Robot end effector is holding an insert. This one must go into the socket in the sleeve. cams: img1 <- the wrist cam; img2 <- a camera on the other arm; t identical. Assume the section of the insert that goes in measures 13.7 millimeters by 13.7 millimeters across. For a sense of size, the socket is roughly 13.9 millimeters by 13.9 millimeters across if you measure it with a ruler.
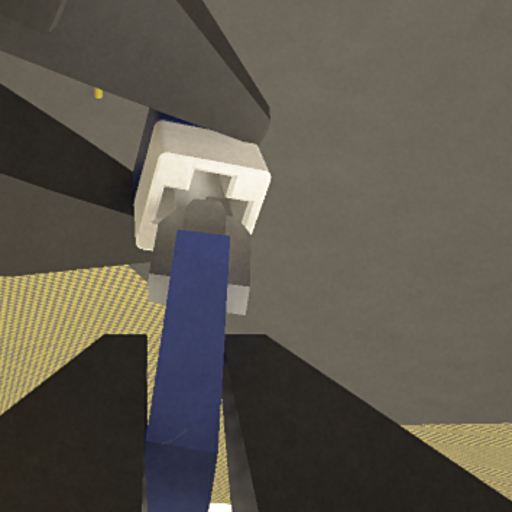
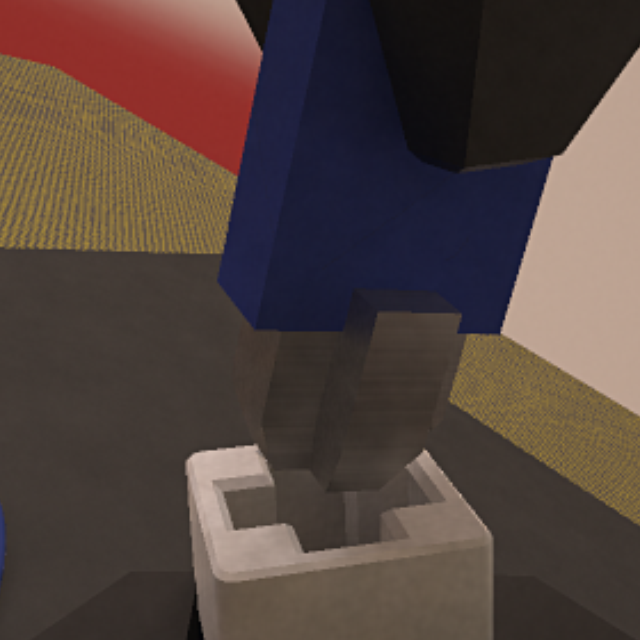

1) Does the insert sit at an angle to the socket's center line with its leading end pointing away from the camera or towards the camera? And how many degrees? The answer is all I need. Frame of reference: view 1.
8.3° towards
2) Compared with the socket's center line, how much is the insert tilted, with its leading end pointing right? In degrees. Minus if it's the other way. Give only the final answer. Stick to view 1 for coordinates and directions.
12.9
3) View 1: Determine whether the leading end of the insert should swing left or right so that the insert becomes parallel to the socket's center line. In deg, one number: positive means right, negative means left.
-12.9
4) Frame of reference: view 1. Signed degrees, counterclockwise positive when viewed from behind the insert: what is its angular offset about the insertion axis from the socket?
+11.5
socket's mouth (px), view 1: (202, 212)
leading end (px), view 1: (204, 222)
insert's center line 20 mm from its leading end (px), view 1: (193, 330)
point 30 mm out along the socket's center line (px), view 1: (233, 352)
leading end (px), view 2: (323, 451)
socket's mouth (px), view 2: (325, 490)
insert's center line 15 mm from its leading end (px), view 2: (372, 253)
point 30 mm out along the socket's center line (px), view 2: (307, 60)
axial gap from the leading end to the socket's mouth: 3 mm
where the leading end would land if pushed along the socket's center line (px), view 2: (325, 490)
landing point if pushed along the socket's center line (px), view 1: (202, 212)
